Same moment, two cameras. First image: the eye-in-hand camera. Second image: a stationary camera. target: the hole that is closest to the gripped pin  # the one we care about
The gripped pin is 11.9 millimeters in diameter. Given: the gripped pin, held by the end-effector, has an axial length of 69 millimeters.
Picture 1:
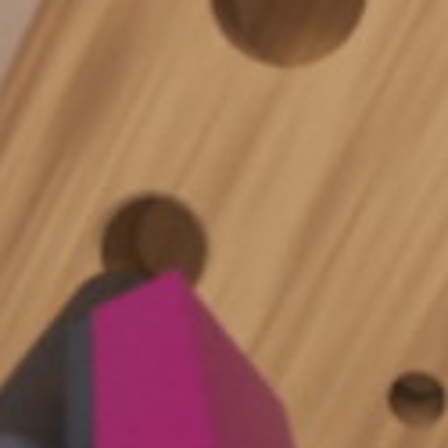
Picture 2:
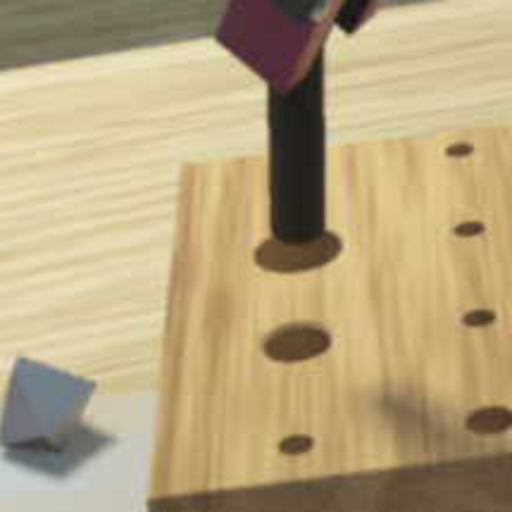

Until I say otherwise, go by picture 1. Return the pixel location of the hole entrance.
(151, 253)
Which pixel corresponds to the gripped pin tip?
(118, 317)
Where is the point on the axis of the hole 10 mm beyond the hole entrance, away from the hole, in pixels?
(134, 260)
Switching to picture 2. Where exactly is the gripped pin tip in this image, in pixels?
(297, 235)
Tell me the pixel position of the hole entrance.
(297, 341)
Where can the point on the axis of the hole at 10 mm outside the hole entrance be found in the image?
(290, 302)
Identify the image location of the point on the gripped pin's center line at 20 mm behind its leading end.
(296, 150)
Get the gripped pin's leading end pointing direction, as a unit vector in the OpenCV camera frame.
[-0.04, 0.87, 0.50]
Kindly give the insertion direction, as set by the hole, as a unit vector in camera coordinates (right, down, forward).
[0.09, 0.86, 0.50]
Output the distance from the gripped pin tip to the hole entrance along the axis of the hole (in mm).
28.0
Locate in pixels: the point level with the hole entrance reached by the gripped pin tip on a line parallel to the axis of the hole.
(316, 346)
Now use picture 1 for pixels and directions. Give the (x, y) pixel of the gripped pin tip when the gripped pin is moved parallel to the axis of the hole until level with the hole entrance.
(167, 289)
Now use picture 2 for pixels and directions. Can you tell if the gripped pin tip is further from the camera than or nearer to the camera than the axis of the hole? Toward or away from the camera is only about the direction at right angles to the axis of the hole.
Nearer
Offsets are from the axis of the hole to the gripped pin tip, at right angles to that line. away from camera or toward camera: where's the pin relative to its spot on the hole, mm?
toward camera, 3.8 mm
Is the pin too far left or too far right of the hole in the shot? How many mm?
Right, 3.9 mm
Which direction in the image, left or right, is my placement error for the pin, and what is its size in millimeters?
Right, 3.9 mm
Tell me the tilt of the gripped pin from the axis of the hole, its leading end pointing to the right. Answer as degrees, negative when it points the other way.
-8
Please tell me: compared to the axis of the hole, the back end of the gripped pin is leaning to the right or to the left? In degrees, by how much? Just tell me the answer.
8° right
